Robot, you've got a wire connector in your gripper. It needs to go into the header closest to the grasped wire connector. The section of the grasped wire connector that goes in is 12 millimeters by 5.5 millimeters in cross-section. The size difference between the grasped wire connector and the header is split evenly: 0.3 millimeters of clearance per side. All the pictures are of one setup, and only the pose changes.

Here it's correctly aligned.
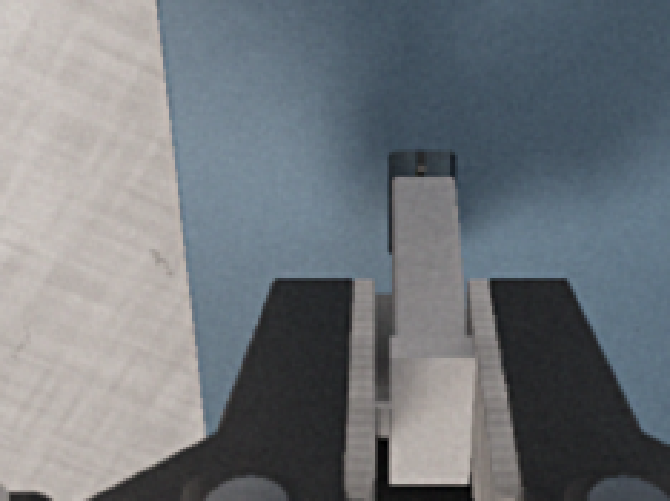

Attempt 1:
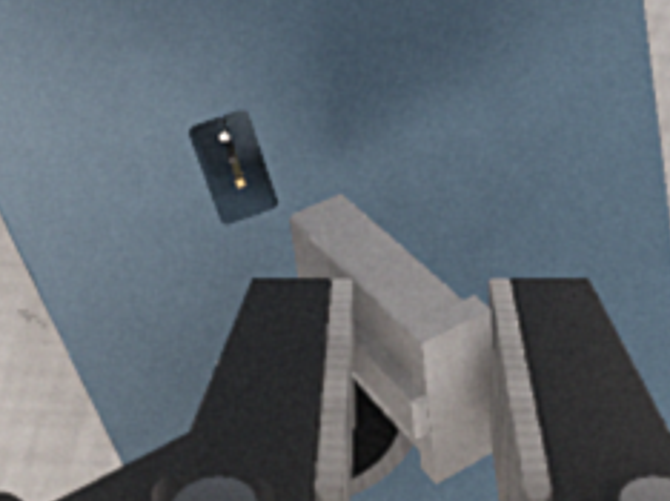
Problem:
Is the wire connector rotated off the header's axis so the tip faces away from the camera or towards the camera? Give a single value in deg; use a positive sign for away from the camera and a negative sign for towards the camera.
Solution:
+1
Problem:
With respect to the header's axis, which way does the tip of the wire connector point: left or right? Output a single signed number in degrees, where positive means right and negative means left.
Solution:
-18
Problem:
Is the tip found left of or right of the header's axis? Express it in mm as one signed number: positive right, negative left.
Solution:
+6
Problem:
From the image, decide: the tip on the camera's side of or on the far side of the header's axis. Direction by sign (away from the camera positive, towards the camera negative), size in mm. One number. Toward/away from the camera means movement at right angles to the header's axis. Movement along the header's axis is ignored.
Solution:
+1
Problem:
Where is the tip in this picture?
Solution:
(322, 258)

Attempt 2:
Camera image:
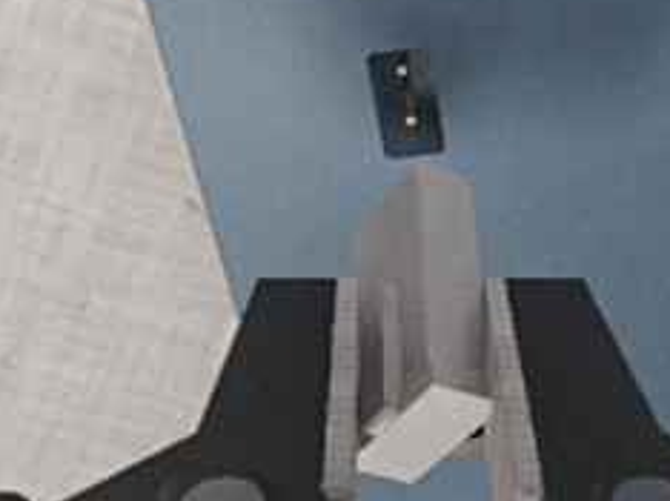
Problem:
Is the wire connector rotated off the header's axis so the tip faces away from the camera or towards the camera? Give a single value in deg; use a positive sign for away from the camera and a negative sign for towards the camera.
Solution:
-12
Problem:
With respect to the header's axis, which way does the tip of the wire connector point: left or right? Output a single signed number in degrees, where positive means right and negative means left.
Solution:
-1
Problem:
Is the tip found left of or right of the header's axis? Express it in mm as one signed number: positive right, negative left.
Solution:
0
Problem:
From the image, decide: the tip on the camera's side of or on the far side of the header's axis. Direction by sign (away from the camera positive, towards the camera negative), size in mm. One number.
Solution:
+2
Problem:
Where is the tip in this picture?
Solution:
(411, 206)

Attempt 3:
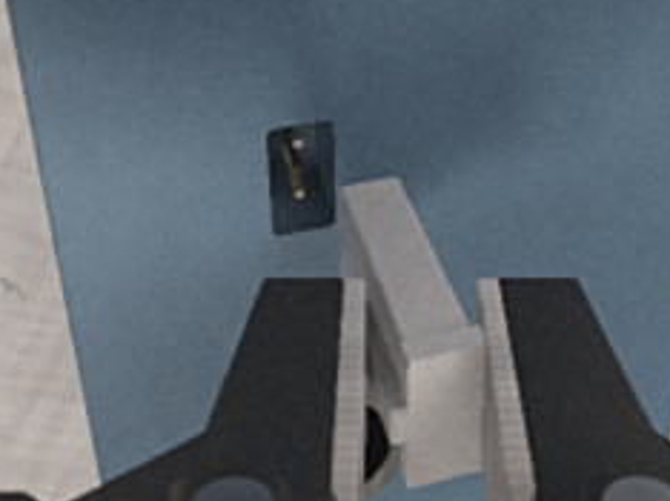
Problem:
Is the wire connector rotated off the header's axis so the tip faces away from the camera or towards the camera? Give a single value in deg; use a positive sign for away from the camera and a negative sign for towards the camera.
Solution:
+2
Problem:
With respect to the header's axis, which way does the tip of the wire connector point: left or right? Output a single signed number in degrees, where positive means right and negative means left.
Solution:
-1
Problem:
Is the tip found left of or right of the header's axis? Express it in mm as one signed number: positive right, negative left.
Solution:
+4
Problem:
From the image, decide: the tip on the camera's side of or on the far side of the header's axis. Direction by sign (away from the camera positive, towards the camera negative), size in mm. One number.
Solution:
+4
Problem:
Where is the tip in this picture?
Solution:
(368, 232)

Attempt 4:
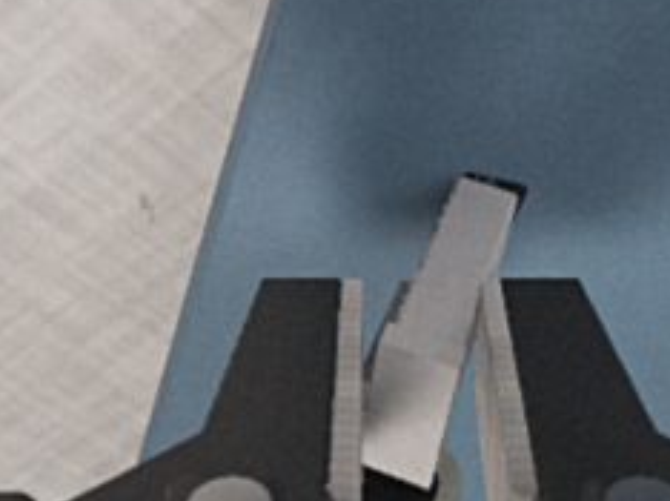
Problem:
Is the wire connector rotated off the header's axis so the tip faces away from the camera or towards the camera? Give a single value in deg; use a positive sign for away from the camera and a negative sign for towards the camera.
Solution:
+5
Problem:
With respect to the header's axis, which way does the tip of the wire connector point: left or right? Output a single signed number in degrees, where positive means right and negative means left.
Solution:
+17
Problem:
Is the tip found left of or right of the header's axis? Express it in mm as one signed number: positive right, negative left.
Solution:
0
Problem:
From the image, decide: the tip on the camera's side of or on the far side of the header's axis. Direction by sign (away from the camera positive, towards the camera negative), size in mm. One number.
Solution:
0
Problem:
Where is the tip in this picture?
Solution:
(476, 234)
